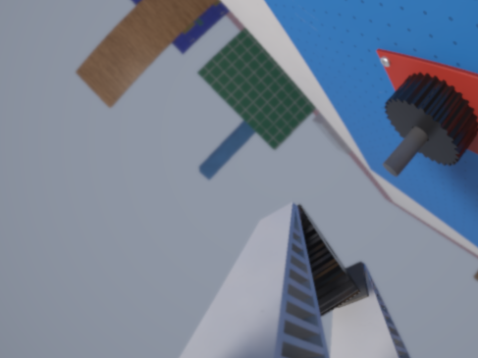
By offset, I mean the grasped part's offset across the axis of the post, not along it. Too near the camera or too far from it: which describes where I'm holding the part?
Too near the camera.
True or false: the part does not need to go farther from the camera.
False
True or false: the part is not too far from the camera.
True
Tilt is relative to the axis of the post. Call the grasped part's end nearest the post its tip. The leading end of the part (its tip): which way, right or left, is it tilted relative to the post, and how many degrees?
Right, 12°
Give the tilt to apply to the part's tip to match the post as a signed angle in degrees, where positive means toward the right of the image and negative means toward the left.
-12°
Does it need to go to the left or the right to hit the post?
left
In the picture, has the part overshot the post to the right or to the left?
It has overshot to the right.
